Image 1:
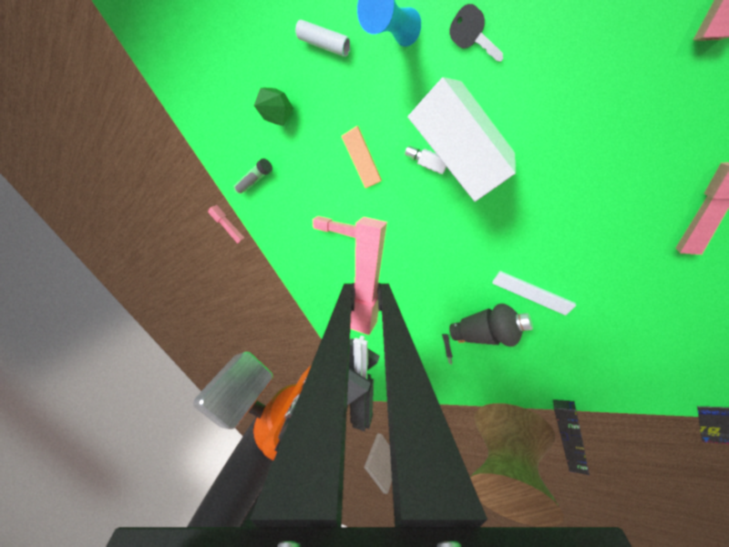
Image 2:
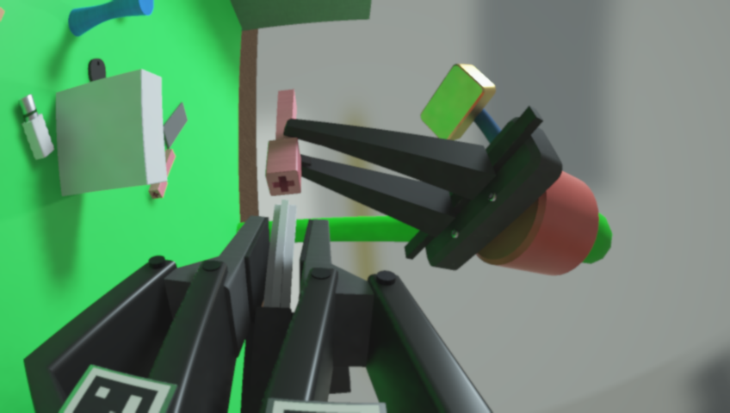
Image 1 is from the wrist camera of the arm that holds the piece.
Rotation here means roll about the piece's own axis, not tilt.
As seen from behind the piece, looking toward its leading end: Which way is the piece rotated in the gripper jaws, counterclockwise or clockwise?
Clockwise

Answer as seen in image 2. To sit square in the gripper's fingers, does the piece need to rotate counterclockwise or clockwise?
Clockwise

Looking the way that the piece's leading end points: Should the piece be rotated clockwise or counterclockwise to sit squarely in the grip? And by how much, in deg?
24° counterclockwise

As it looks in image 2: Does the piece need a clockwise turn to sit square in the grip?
Yes
